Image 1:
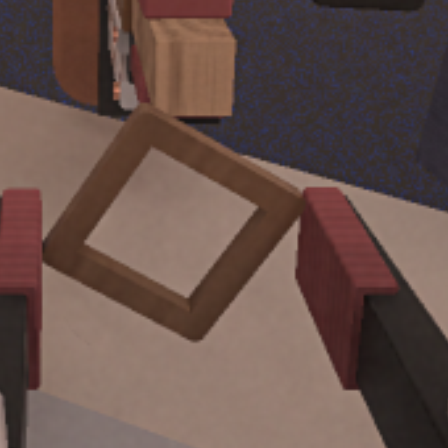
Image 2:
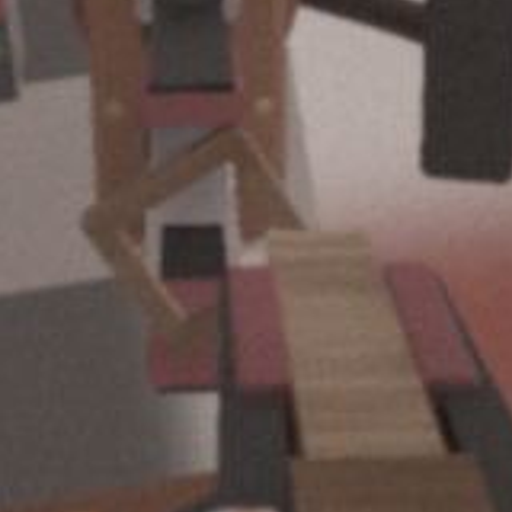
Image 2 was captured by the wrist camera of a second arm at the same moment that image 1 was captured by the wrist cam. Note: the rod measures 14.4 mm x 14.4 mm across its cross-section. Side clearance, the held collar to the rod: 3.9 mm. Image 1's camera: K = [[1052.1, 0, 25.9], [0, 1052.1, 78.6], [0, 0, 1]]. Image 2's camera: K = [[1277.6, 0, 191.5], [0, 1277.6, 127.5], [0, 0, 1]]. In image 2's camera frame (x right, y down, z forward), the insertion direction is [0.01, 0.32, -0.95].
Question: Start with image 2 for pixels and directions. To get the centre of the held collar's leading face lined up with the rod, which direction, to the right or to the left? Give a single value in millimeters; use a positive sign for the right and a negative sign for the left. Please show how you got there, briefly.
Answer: Leading end at [207, 247], rod at [316, 275]
Gap along the axis ≈ 26.3 mm
Pushed straight on, it lands at [212, 320]
Its miss has a component of 109.5 px to the left
Scale that way ≈ 6.76 px/mm
Offset = 109.5 / 6.76 = 16.2 mm
Final answer: 16.2
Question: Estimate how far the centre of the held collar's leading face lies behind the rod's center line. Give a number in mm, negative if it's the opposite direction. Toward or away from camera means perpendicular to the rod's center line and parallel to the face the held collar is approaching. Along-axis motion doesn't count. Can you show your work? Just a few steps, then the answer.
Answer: Image 2: leading end at [207, 247], rod at [316, 275]
Image 1: leading end at [169, 219], rod at [194, 79]
Let g be the gap along the axis, d the offset away from image 2's camera, and s the offset to the right in image 2
s ≈ -16.2 mm
In image 2 it looks 8.6 mm out along the axis: 0.44 g - 0.89 d - 0.09 s = 8.6
In image 1 it looks -12.2 mm across the axis (right is positive): -0.87 d + 0.49 s = -12.2
Solving: g = 26.1 mm, d = 4.9 mm
Final answer: 4.9
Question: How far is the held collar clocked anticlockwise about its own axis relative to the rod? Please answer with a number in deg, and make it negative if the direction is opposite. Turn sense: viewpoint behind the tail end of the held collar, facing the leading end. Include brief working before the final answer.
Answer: Across its leading end, its midline runs from [129, 295] to [287, 198]
Matched to the rod, that would run from [113, 251] to [301, 243]
So it's rolled about 32° clockwise
Final answer: -32
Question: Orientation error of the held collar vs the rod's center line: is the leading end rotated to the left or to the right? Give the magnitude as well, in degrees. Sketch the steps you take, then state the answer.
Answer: Leading end at [207, 247]
10 mm back along its center line: [204, 223]
If it were straight, that would be at [206, 224]
The difference has a component of 2.3 px to the left
At about 5.69 px/mm, that's 2.3 / 5.69 = 0.4 mm
Its tail end leans asin(0.4 / 10) = 2° that way, so its leading end points to the right
Final answer: Right, 2 deg
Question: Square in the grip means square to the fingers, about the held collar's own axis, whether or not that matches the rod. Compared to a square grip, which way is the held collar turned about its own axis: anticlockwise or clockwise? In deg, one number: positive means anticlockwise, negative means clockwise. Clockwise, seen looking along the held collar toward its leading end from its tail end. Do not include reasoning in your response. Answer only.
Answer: -32
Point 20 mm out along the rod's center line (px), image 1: [210, 118]
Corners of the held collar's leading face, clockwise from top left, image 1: [141, 98], [304, 191], [195, 330], [37, 247]
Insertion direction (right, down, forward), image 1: [0.02, -0.33, 0.94]
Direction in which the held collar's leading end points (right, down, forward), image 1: [0.02, -0.37, 0.93]
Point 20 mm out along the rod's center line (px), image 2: [303, 221]
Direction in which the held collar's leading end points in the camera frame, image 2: [0.05, 0.32, -0.94]
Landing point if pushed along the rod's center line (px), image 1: [154, 156]
